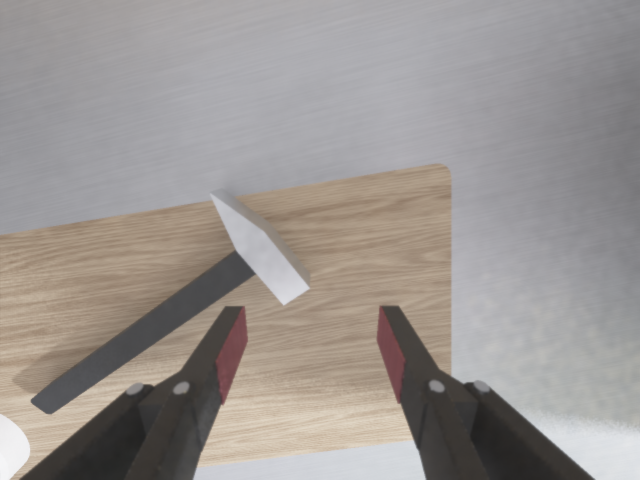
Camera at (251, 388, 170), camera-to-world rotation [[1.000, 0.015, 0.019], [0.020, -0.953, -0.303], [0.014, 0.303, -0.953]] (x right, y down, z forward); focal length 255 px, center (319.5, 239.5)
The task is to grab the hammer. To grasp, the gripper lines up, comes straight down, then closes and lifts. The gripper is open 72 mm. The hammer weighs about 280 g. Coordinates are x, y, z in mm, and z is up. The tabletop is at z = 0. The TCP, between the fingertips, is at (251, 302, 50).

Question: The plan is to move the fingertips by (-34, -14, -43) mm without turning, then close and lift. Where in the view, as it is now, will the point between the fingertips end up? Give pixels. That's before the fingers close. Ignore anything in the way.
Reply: (266, 303)

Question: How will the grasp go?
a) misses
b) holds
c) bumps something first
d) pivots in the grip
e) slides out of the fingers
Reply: c

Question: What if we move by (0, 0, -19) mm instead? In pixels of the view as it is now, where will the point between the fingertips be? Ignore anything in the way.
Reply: (312, 304)

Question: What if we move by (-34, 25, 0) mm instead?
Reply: (247, 281)
